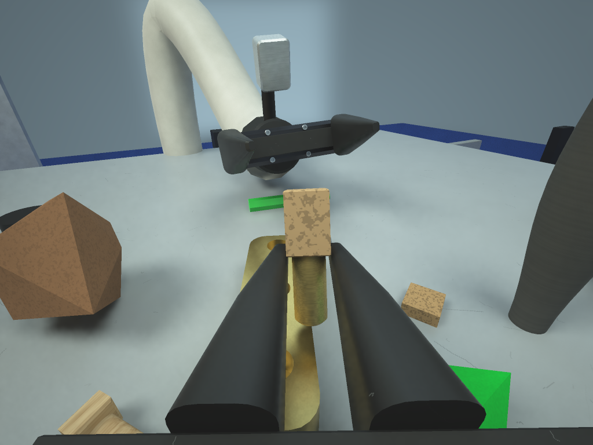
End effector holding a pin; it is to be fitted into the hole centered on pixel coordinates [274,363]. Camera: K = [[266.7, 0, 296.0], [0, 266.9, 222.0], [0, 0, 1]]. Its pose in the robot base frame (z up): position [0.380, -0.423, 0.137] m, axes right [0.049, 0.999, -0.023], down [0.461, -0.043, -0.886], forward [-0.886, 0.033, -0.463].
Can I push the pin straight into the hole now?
No. Swing the pin's upper end 19.1° towards the camera, pivoting on its tip. Move the pin 0.0150 m left and 0.0151 m towards the camera. Then push it straight in.
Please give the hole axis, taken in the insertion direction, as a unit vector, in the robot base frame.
[0.00, 0.00, -1.00]
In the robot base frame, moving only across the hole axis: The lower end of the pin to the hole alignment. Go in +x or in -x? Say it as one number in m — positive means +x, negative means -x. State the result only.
0.0150
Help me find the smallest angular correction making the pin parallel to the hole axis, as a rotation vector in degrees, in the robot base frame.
[0, 19, 0]
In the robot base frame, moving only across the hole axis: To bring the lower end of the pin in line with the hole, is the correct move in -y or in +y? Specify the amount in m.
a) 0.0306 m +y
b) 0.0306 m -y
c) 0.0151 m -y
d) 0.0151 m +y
c
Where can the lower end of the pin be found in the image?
[311, 319]
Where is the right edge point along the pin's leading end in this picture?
[324, 318]
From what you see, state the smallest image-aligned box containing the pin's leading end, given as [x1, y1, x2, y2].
[298, 313, 324, 326]
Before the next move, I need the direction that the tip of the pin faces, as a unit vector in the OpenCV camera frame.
[0.04, 0.99, 0.15]
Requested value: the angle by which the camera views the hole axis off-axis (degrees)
34.9°
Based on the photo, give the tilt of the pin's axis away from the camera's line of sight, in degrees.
61.4°
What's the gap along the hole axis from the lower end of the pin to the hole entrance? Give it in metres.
0.0057 m
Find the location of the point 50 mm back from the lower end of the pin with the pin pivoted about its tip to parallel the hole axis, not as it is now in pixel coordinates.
[311, 210]
